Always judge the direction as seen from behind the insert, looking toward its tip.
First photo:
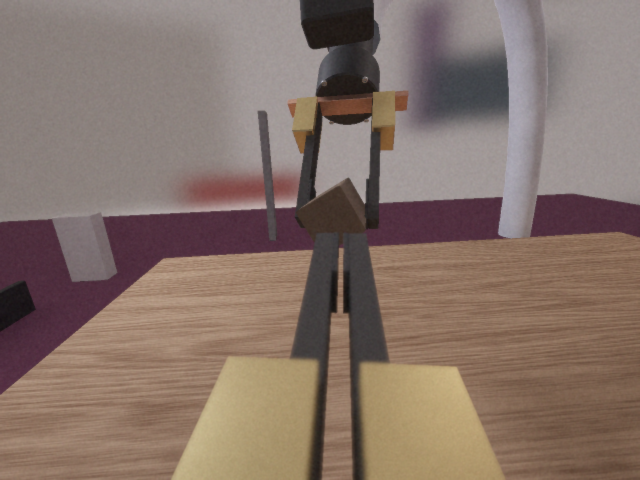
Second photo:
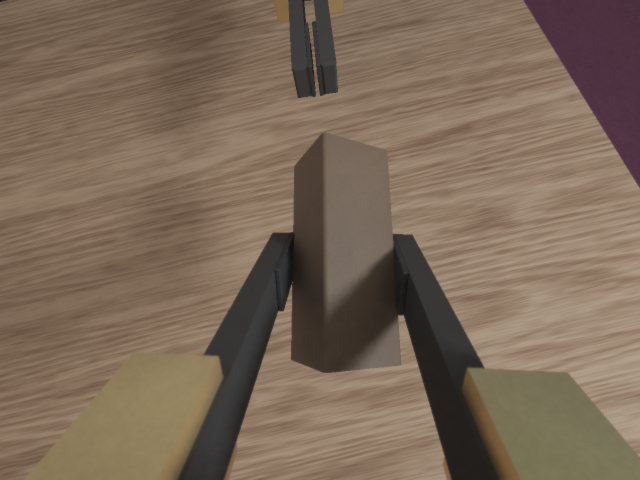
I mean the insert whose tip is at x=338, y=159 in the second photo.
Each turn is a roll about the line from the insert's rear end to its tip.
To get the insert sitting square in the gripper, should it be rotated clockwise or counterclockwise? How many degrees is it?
30° counterclockwise
